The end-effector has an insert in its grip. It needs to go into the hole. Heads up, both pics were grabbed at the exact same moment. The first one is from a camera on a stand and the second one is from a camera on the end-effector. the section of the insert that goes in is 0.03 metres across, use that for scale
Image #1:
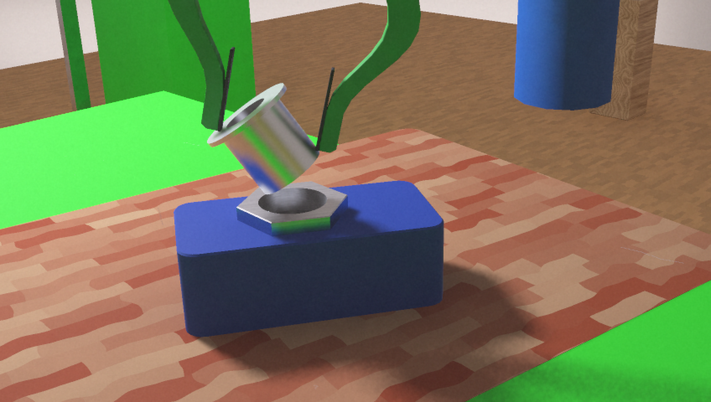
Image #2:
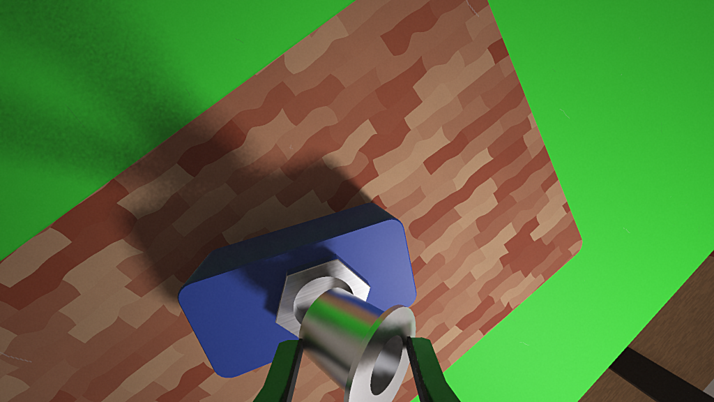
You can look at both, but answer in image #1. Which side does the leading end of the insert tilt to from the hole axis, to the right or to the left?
right

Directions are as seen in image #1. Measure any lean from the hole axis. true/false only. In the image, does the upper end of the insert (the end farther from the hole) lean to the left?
true

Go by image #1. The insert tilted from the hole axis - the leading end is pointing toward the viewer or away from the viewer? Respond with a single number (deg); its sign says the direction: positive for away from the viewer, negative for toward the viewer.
-3.7

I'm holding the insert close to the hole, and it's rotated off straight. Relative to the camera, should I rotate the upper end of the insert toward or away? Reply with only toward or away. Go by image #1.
toward

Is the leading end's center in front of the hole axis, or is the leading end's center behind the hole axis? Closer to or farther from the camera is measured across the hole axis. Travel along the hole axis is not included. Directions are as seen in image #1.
in front
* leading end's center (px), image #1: [291, 171]
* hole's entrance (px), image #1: [292, 200]
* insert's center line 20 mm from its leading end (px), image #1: [263, 135]
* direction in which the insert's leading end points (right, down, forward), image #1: [0.58, 0.75, 0.31]
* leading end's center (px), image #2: [327, 321]
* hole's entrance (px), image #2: [324, 304]
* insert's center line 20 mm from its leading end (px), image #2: [361, 345]
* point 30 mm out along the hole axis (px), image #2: [333, 353]
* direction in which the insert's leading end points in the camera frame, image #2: [-0.75, -0.14, 0.65]
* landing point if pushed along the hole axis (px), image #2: [323, 301]
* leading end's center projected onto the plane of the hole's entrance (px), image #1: [293, 201]
